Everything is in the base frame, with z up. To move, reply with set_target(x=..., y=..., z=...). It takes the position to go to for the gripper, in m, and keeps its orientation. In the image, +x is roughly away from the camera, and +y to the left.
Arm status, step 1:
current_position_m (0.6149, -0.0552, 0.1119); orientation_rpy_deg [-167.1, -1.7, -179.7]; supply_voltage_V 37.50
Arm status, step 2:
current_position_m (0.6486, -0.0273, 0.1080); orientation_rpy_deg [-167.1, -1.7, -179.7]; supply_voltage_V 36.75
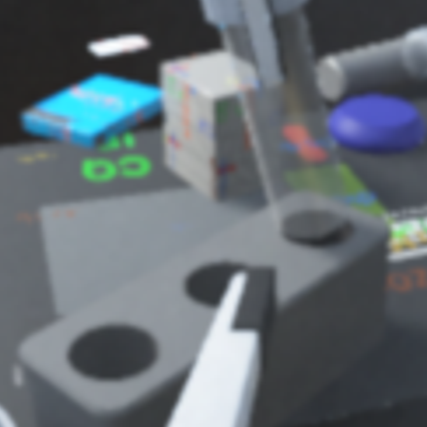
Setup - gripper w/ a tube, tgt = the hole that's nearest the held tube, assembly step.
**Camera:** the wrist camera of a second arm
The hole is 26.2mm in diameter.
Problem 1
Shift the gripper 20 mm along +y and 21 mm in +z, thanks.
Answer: set_target(x=0.6486, y=-0.0073, z=0.1290)

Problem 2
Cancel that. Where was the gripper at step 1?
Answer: (0.6149, -0.0552, 0.1119)
